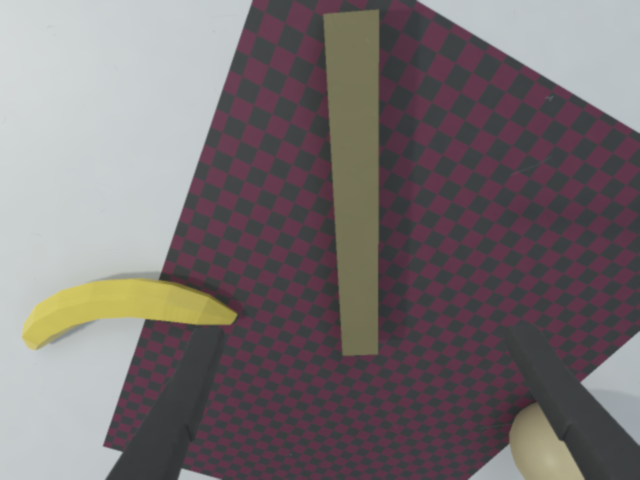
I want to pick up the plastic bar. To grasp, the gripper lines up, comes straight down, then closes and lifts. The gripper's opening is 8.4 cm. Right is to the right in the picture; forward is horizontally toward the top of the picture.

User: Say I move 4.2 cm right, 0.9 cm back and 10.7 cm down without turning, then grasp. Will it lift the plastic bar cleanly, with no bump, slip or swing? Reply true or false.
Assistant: false

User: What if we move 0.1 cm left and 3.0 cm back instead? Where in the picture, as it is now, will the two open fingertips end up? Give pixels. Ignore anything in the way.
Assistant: (232, 403) and (480, 402)

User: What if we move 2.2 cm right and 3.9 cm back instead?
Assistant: (299, 421) and (541, 420)

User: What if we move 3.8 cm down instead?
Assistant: (247, 268) and (464, 265)

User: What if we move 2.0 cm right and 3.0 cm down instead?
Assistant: (298, 280) and (526, 277)

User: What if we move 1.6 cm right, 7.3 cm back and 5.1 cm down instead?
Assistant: (295, 376) and (461, 375)

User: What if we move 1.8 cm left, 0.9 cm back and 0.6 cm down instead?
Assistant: (176, 343) and (433, 341)

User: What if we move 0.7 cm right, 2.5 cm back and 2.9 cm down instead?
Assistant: (266, 333) and (477, 331)

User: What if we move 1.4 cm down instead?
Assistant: (233, 306) and (485, 304)
